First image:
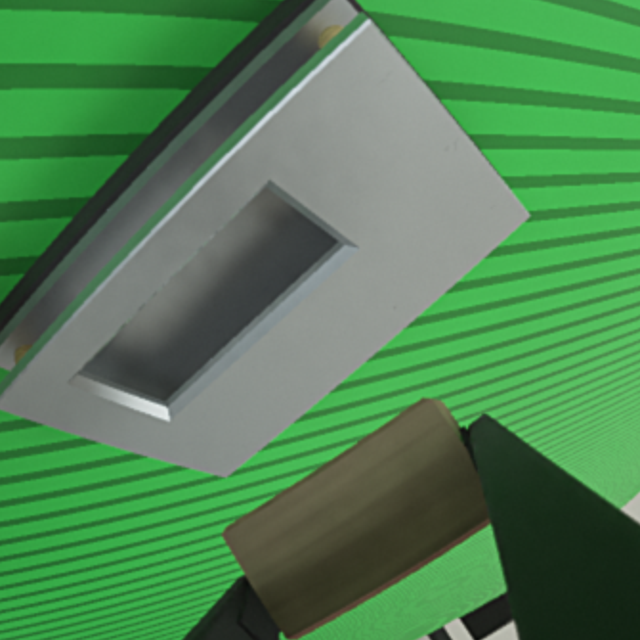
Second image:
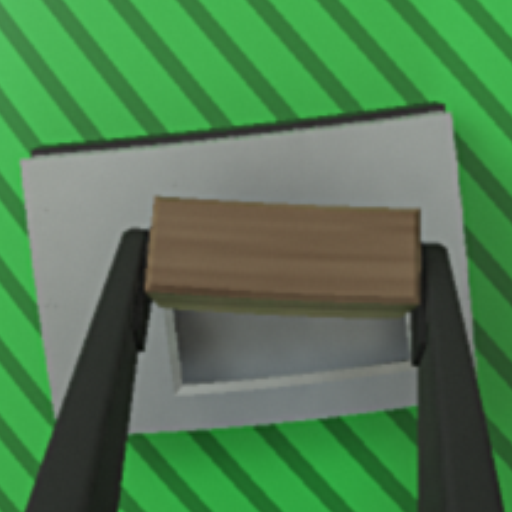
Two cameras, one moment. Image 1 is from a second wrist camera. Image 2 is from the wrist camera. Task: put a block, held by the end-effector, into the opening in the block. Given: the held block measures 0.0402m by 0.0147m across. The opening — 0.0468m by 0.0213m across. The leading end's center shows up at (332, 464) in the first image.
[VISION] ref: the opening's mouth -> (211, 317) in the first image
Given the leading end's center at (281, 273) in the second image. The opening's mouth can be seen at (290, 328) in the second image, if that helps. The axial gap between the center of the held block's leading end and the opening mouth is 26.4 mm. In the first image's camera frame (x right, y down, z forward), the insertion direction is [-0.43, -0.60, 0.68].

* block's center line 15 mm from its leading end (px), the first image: (382, 541)
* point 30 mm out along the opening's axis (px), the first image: (272, 465)
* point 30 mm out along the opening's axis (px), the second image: (293, 373)
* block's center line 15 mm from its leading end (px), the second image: (284, 258)
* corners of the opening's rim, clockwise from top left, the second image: (168, 289), (401, 263), (411, 363), (181, 388)
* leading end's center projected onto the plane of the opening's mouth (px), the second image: (281, 247)
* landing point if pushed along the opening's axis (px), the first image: (275, 348)

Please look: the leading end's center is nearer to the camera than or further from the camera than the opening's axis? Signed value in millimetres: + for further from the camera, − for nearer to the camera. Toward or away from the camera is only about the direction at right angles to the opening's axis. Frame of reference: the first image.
+15

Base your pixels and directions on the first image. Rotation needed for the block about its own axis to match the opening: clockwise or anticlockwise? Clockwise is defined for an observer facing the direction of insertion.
anticlockwise

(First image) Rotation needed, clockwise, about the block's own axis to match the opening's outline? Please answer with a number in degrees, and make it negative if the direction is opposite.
-9

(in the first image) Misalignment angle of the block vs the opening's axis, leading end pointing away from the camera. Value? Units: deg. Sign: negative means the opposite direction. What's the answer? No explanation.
-20

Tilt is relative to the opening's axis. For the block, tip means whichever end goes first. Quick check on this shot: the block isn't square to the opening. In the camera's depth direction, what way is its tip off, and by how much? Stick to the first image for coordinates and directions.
Toward the camera, 20°

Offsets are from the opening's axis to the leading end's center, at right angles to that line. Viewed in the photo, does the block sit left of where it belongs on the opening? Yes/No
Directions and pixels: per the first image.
No

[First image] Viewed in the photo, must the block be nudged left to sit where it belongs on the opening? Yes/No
Yes
